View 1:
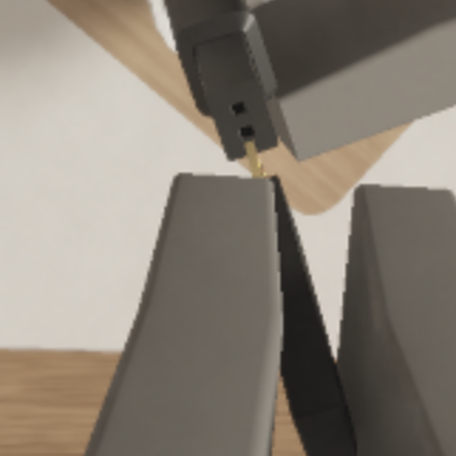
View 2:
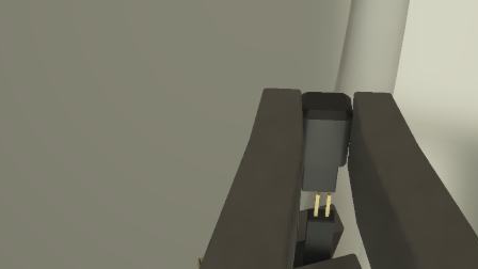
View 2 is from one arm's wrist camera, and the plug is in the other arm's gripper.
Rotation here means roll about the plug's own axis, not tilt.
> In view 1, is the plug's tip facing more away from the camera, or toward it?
Away

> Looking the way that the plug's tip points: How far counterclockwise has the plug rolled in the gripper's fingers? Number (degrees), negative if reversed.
+21

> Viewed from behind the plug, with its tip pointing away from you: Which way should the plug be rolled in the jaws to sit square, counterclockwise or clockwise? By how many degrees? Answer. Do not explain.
Clockwise, 21°

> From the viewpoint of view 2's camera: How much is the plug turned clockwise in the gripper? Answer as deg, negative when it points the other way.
+21
